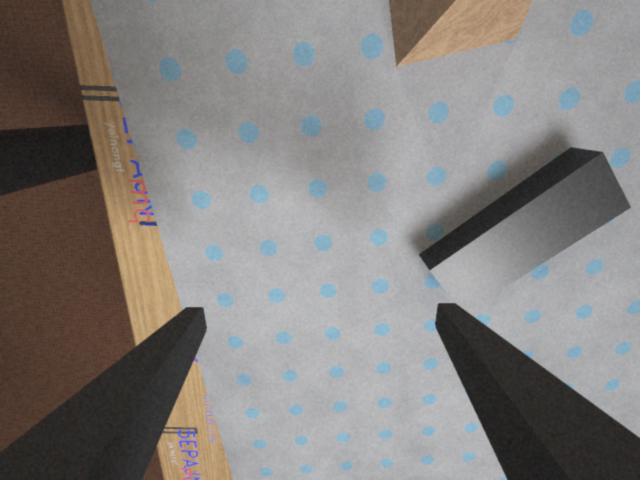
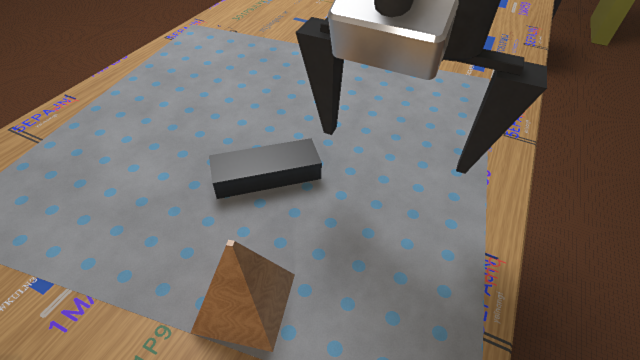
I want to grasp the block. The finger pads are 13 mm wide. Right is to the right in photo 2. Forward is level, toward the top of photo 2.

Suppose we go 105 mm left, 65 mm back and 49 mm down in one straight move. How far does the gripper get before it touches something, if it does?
All the way
